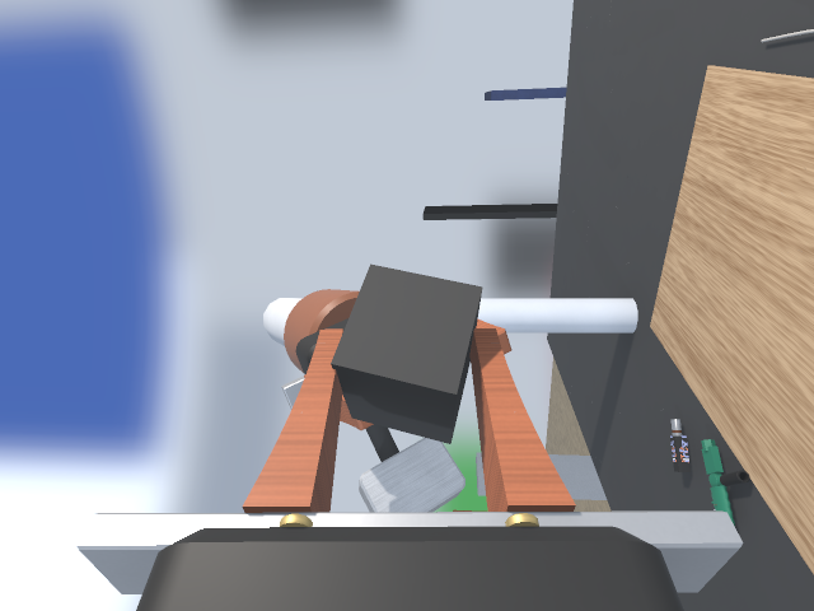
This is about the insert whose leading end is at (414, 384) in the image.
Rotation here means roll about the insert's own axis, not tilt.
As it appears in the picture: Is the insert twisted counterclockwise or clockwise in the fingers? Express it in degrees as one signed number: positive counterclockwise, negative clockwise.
-16
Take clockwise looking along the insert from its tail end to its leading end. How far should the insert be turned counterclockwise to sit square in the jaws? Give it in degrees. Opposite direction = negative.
16
